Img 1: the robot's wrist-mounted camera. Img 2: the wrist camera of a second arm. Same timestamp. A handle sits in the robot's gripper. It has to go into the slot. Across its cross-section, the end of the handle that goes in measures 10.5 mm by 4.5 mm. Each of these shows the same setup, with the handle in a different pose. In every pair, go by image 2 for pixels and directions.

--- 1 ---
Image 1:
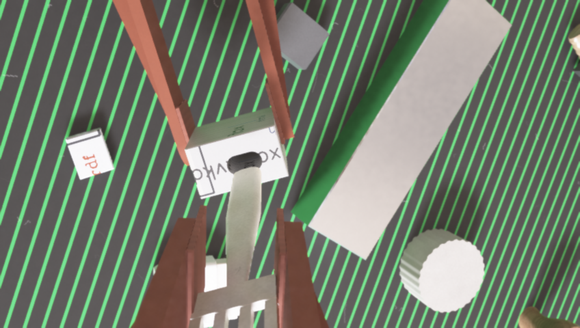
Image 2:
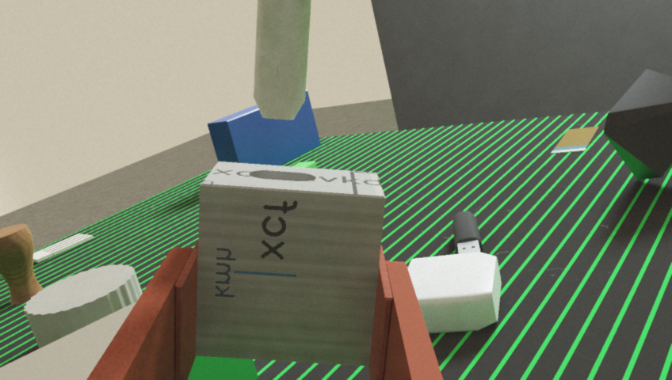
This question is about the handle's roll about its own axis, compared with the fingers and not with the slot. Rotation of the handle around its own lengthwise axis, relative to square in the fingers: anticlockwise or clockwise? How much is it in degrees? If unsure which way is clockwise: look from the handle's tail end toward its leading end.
18.0° anticlockwise
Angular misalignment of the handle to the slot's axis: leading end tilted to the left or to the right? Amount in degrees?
0.1° right
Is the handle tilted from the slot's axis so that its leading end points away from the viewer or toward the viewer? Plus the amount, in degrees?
0.1° toward

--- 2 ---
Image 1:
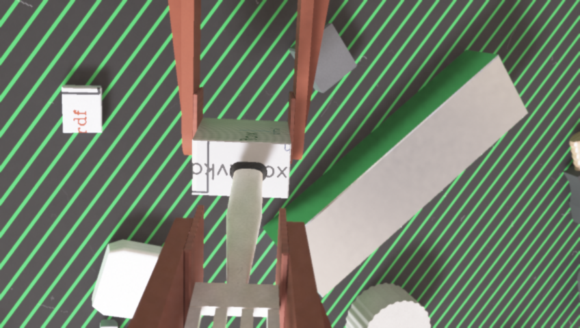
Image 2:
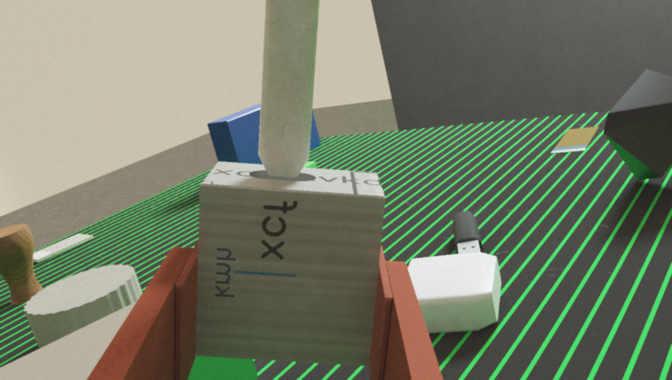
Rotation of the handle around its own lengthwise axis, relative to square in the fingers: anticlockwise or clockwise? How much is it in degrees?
0.0°
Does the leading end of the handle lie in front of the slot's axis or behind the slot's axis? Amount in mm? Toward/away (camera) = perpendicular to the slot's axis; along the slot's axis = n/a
0.0 mm
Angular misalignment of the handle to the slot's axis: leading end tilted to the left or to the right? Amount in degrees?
0.0°
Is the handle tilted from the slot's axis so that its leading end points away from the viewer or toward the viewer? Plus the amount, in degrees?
0.0°

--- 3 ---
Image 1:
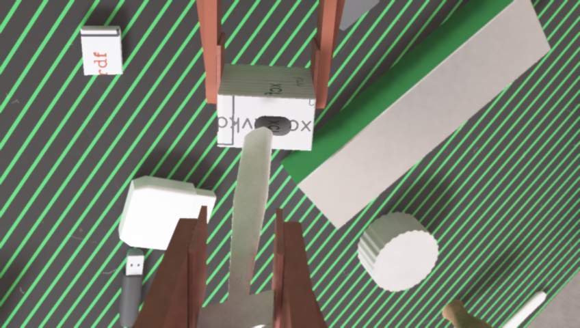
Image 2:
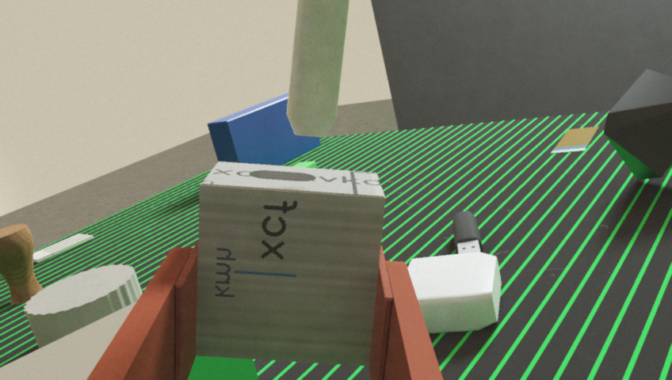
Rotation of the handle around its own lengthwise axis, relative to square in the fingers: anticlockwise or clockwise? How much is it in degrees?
22.8° anticlockwise
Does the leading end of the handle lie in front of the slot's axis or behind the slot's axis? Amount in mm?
1.7 mm in front
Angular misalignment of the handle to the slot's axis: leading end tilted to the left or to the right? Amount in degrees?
2.2° left
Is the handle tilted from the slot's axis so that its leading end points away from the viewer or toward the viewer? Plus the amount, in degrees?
3.3° toward
